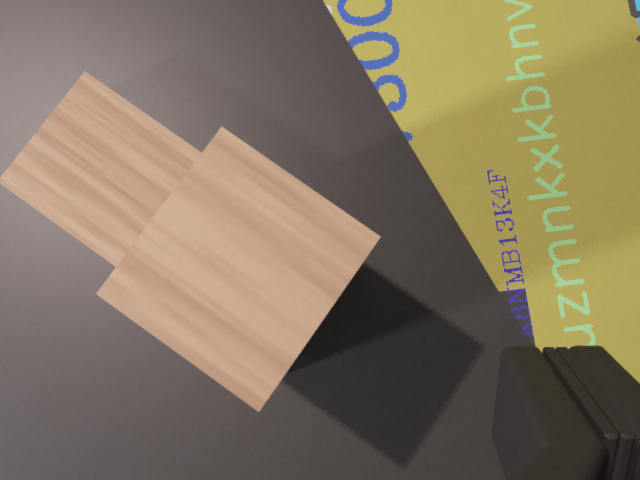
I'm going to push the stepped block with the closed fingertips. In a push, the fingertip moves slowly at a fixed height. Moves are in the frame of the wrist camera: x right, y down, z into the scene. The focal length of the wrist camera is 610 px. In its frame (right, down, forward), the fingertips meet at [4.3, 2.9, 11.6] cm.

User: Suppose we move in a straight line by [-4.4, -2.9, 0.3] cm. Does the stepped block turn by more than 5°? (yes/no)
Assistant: yes

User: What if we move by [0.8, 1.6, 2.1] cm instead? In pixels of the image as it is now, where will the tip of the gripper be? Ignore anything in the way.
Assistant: [547, 443]

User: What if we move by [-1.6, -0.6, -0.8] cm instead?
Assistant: [472, 374]
